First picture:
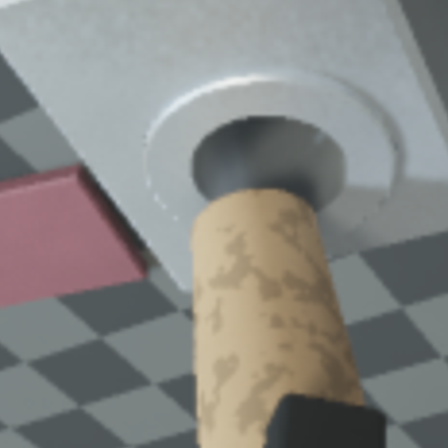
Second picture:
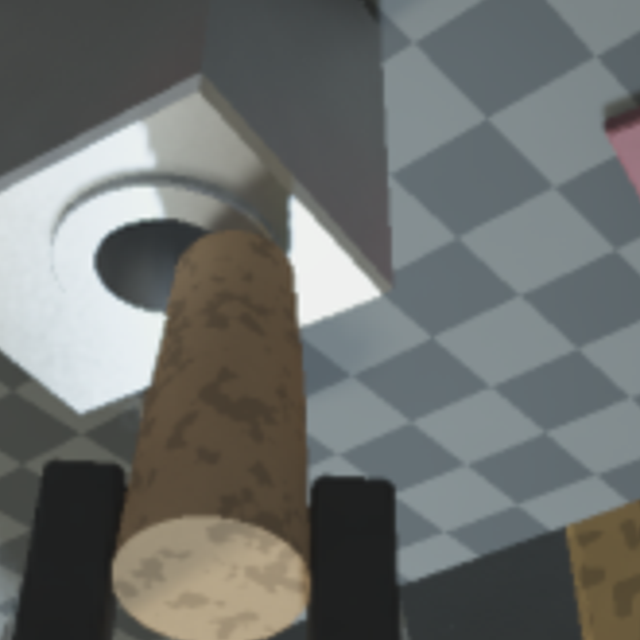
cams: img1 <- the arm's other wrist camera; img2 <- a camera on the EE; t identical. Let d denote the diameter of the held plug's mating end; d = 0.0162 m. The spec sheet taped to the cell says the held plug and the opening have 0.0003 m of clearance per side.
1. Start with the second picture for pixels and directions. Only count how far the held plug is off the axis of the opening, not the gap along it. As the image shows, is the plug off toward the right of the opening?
Yes

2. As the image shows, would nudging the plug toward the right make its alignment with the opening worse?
Yes

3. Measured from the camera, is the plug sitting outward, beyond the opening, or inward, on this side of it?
Inward

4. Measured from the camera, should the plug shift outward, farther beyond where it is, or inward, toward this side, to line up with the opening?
Outward

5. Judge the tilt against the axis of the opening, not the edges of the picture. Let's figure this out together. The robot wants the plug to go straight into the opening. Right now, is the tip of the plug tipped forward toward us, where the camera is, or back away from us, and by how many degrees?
Back away from us, 9 degrees.

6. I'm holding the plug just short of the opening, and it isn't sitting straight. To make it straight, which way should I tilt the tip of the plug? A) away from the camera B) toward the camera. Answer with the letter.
B

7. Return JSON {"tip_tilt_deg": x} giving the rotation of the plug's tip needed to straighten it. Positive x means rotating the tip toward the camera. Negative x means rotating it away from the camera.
{"tip_tilt_deg": 9}
